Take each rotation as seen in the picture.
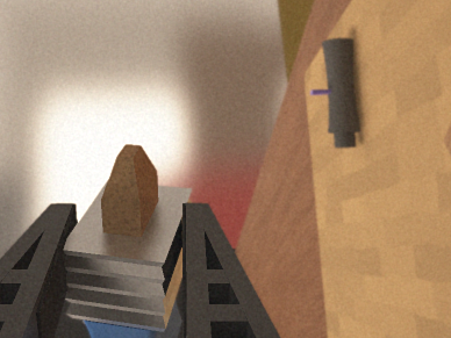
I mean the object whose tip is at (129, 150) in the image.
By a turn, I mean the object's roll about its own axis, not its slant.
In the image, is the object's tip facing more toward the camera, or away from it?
Toward

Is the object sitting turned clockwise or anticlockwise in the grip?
Clockwise
